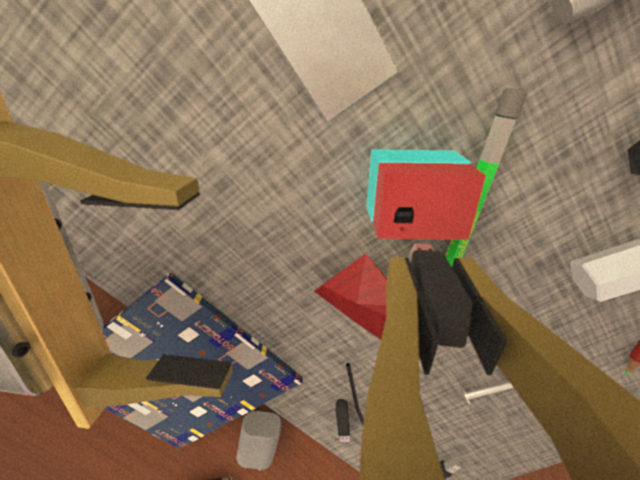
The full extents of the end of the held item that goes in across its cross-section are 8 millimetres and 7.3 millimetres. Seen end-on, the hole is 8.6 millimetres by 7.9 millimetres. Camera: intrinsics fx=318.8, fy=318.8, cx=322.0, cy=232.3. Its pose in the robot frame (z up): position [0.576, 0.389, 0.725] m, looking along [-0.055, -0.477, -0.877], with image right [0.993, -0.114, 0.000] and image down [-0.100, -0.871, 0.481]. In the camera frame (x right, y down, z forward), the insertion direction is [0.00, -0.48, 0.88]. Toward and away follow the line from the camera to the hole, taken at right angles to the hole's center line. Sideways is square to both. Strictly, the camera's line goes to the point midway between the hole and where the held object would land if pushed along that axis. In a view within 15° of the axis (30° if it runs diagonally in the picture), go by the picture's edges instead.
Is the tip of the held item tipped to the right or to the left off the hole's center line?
right
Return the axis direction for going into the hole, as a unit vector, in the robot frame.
[0.00, 0.00, -1.00]
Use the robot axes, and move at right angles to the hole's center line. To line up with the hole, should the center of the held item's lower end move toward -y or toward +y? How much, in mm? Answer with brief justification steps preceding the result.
Move to the right ≈ 0.8 mm, along [0.92, 0.40, 0.00]
Move further from the camera ≈ -1.7 mm, along [0.40, -0.92, 0.00]
y: 0.8 × 0.4 + -1.7 × -0.92 = 1.9 mm
So: +y, 1.9 mm
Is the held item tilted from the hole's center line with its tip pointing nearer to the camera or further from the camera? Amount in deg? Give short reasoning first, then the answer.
If it were straight, the held item would be seen about 36° from end-on
It's seen about 22° from end-on
Its rear end leans 36 - 22 = 14° nearer to the camera, so its tip points further from the camera
So: further, 14°
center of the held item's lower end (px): (421, 253)
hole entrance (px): (404, 215)
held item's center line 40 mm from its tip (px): (444, 311)
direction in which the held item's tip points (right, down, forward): [0.15, -0.29, 0.94]
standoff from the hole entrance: 27.9 mm
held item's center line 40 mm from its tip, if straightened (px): (464, 338)
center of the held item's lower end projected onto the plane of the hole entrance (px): (404, 219)
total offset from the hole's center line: 1.9 mm
